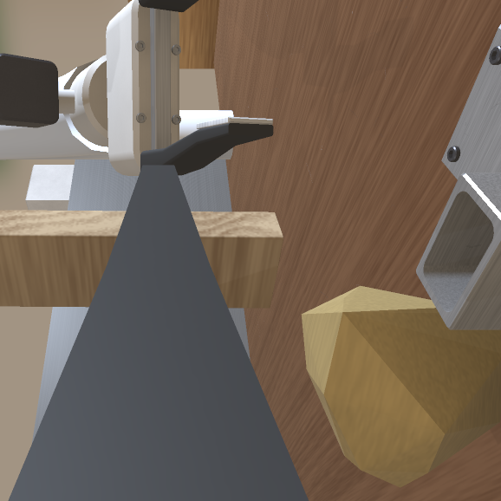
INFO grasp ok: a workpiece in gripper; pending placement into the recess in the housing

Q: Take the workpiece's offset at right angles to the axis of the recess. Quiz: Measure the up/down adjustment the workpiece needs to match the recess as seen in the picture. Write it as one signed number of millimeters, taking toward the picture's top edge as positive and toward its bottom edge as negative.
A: +1.4 mm
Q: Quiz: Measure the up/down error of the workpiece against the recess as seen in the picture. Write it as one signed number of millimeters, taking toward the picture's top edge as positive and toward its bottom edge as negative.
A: -1.4 mm
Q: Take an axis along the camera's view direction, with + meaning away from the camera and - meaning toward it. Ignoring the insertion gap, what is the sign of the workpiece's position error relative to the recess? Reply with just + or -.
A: +
